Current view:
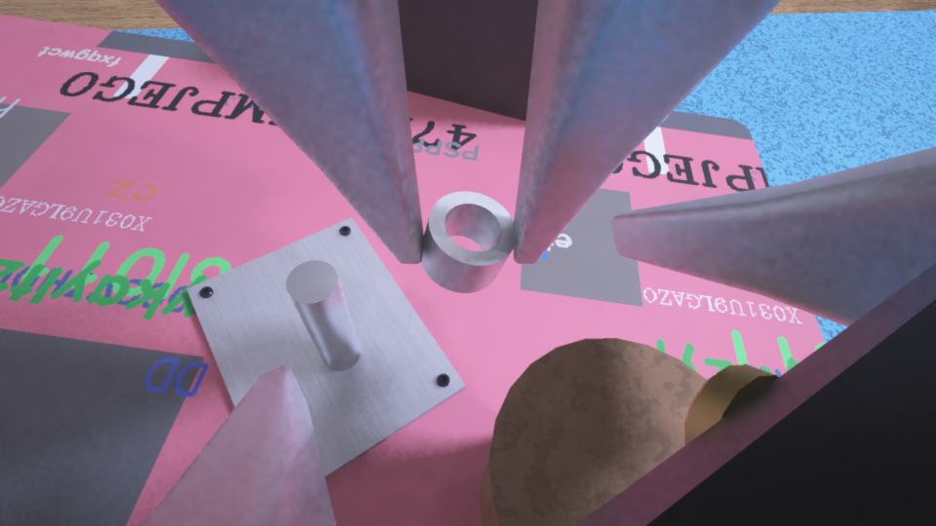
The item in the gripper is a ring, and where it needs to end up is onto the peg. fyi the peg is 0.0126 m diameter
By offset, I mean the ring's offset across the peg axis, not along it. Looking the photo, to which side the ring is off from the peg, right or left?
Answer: Right
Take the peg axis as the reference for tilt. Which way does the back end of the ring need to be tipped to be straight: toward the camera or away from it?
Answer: The back end needs to be tipped away from the camera.
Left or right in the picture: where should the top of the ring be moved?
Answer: Left
